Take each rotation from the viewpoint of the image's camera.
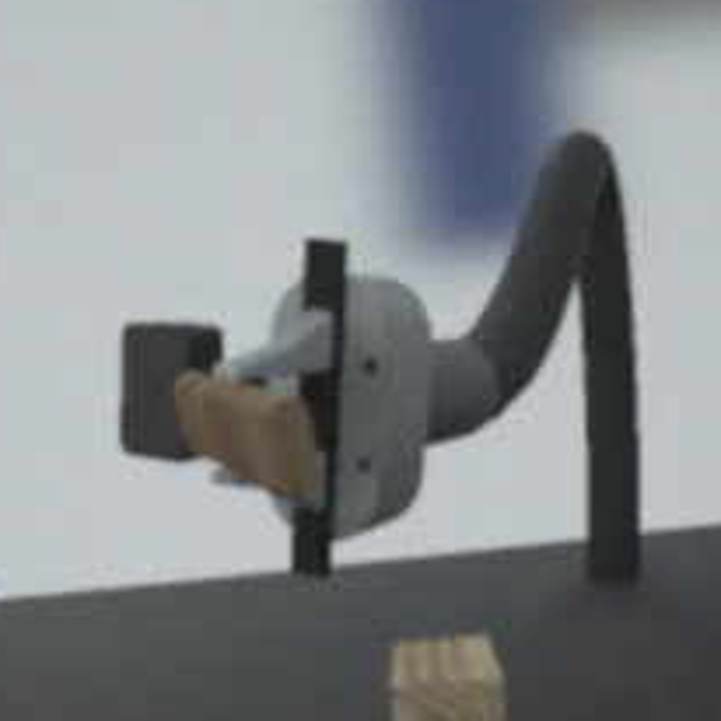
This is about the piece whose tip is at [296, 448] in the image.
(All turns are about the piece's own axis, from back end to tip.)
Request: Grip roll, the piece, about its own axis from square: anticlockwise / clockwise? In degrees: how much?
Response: Anticlockwise, 17°

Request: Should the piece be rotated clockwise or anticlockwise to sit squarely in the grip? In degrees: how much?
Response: Clockwise, 17°
